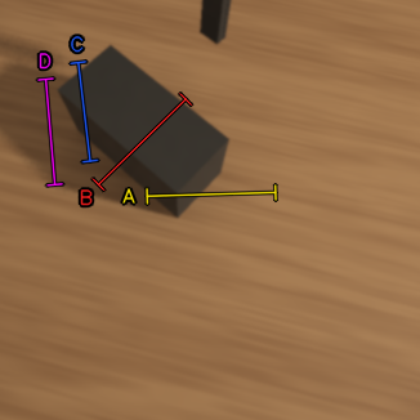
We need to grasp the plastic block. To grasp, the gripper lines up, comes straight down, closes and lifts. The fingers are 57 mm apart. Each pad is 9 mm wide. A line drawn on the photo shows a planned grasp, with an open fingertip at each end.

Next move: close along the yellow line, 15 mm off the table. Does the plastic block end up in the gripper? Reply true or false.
false
